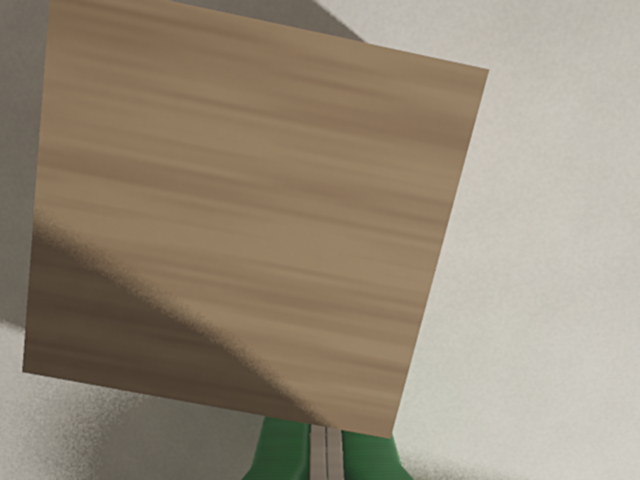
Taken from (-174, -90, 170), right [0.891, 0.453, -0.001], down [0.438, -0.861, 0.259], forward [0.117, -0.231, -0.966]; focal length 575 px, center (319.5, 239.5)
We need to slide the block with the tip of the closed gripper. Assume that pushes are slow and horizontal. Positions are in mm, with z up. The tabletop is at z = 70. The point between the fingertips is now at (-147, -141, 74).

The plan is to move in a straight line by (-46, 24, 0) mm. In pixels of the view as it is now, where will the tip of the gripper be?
(148, 182)

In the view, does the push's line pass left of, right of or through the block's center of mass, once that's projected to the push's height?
Left of it

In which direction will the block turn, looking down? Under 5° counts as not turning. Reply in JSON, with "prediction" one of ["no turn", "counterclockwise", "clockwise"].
{"prediction": "clockwise"}

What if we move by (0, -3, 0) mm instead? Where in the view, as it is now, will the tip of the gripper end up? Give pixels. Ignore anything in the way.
(318, 421)

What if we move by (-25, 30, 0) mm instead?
(272, 208)
